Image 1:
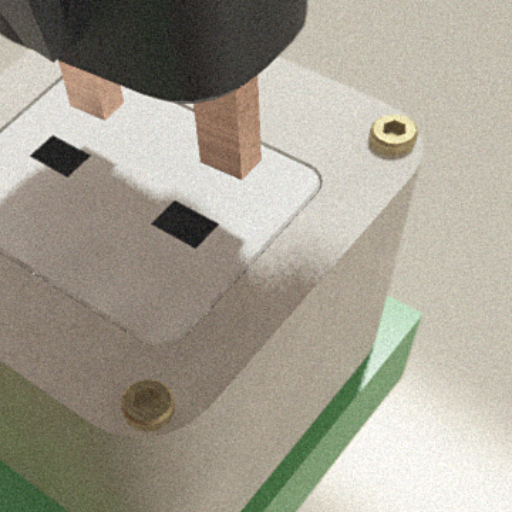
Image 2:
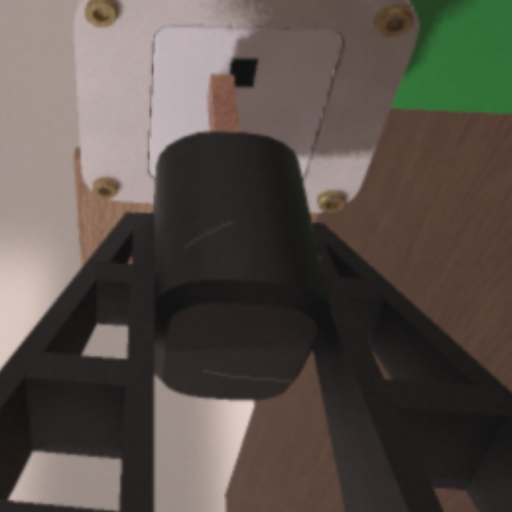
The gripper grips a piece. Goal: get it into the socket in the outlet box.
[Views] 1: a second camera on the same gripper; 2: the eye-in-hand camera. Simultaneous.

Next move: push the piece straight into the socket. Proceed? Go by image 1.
No. Tilt the piece's tail end 4 degrees right and 3 degrees closer to the camera, pivoting on its tip. Move the piece 6.1 mm left and 1.4 mm closer to the camera. Then slide it straight in.
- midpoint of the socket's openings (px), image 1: (120, 188)
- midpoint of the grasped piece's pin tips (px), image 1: (161, 134)
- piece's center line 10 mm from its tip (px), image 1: (150, 67)
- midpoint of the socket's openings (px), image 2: (235, 114)
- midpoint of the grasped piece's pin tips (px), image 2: (213, 125)
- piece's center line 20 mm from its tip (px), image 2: (220, 214)
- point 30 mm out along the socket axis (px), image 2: (252, 238)
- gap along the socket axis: 7.1 mm
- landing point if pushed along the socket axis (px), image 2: (211, 101)
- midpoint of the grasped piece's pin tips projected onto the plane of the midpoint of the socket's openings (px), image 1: (164, 175)

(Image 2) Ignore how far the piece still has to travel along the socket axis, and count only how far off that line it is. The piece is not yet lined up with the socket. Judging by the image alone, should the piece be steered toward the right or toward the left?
Toward the right
